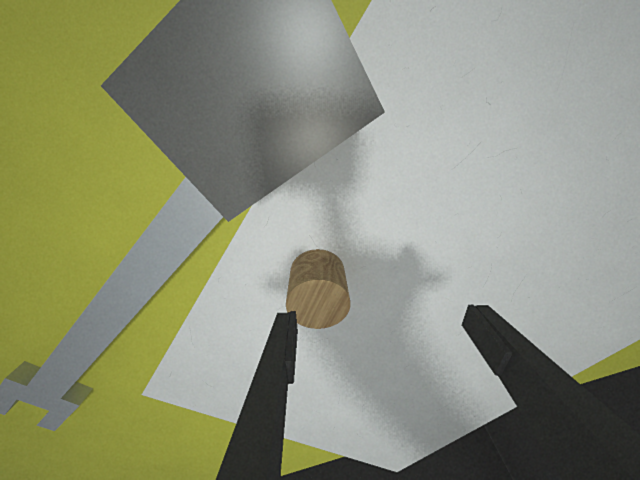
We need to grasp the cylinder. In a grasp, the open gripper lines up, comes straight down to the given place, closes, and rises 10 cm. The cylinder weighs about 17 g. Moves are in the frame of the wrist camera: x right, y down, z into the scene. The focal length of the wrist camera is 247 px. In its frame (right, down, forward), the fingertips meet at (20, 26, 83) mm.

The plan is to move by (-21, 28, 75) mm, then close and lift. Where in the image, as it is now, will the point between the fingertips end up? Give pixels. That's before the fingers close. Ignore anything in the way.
(319, 324)

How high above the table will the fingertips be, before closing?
16 mm

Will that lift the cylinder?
No.
